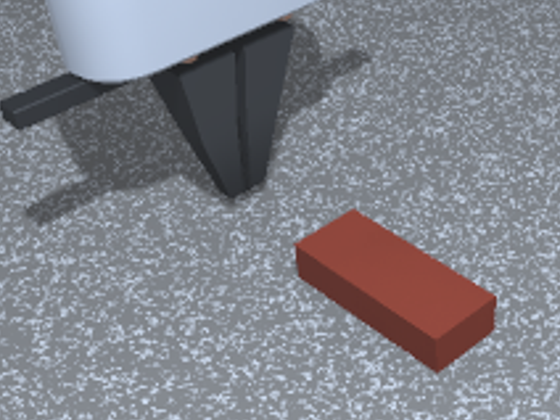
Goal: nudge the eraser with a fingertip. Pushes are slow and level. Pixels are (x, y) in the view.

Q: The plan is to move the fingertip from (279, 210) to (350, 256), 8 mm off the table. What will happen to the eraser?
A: It slides along with almost no turn.
